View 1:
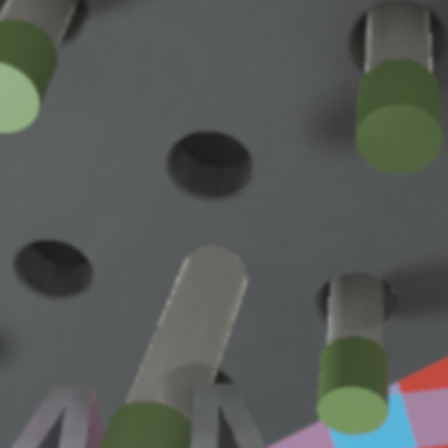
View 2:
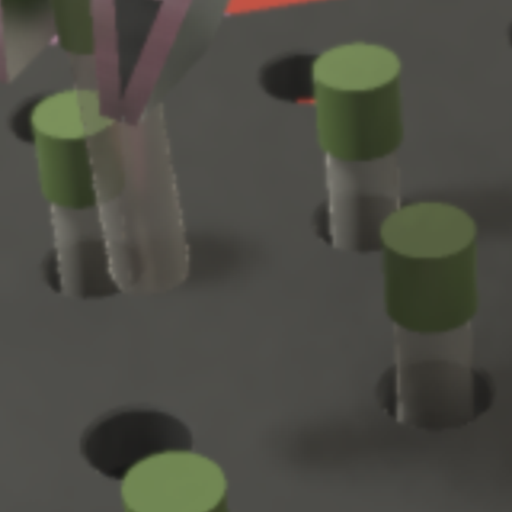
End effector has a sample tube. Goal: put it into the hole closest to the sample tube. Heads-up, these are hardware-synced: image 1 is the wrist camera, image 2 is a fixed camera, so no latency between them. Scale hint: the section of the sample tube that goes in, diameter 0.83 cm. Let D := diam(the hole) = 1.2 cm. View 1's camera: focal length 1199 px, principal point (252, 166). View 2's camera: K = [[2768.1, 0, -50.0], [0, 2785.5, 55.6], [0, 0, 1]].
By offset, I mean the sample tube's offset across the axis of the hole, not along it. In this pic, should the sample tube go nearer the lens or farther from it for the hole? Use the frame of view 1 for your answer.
Farther
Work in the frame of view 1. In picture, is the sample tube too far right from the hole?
Yes
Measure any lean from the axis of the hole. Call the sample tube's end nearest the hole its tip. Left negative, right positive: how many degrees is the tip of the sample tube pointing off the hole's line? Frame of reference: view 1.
7°
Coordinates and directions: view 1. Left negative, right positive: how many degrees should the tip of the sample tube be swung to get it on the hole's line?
-7°
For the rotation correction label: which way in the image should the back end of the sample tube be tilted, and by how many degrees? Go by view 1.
Right, 7°
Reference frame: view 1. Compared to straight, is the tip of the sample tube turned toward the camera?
No
